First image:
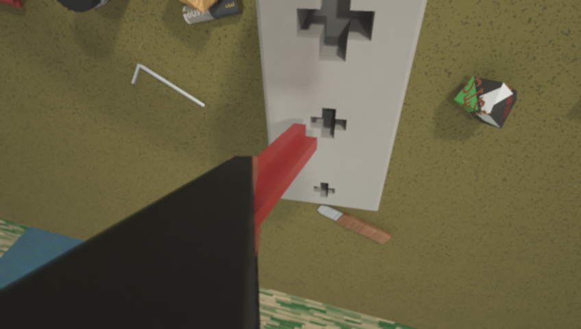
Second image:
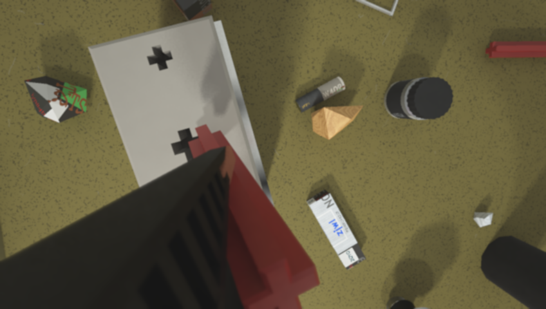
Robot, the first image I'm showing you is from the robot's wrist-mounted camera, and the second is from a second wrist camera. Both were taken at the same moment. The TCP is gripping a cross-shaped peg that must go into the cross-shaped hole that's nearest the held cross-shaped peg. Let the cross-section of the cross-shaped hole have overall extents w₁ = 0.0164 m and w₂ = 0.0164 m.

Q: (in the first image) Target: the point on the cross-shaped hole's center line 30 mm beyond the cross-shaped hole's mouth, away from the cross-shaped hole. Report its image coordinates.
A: (319, 168)
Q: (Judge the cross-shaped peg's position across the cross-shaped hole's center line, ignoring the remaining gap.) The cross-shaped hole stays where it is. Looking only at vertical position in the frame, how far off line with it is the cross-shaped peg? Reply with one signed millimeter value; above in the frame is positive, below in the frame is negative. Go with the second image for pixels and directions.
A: +3 mm
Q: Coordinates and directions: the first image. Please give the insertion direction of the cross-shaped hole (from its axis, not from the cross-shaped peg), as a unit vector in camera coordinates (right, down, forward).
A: [0.19, -0.67, 0.72]
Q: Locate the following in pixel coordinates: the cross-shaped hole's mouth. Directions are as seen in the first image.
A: (328, 123)
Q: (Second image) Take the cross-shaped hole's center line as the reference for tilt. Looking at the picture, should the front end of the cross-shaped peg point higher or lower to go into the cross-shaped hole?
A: lower
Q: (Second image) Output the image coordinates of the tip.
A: (206, 140)
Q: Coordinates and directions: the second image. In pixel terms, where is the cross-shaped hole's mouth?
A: (188, 144)
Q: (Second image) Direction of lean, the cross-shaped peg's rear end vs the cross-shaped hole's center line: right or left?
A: Right
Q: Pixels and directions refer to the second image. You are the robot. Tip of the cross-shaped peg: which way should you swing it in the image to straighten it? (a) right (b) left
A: a
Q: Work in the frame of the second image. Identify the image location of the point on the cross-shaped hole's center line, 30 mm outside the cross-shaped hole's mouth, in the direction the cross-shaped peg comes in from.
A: (178, 153)
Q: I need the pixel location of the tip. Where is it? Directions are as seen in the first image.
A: (300, 140)
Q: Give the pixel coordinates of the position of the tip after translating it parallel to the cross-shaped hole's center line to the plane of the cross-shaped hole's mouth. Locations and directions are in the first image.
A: (305, 122)
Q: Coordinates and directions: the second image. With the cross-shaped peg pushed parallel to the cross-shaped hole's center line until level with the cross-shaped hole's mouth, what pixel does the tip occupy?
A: (208, 137)
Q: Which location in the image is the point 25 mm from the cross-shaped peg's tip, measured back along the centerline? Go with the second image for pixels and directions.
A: (215, 159)
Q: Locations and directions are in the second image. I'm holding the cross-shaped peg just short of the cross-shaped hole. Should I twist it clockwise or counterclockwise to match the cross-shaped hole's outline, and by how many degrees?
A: Clockwise, 3 degrees.
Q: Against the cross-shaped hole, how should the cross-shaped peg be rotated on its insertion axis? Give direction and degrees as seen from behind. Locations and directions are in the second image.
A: Clockwise 3°
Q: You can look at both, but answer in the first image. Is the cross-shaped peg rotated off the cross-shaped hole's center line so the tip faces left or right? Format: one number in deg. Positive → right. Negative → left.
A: 12
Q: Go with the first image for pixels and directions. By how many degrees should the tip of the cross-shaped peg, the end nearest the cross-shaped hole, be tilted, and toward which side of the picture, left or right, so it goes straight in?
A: 12° to the left
